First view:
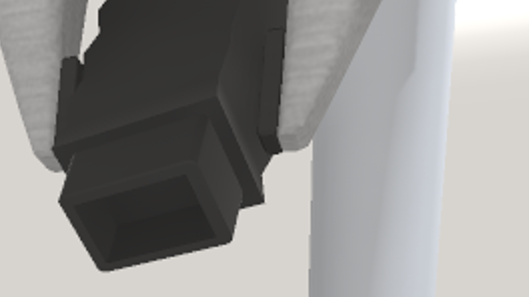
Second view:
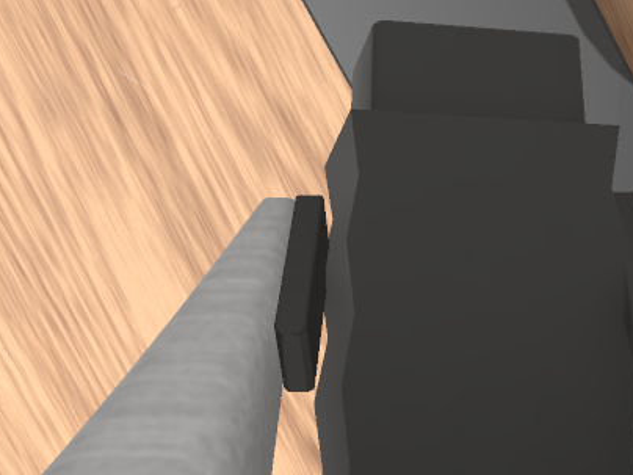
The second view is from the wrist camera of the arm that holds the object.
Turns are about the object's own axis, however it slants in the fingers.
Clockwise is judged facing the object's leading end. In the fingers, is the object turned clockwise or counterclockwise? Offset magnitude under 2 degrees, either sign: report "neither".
counterclockwise
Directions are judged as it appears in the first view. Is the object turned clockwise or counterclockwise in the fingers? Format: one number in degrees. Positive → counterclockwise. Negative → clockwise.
14
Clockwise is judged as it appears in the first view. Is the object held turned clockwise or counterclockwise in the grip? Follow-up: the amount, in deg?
counterclockwise, 14 degrees
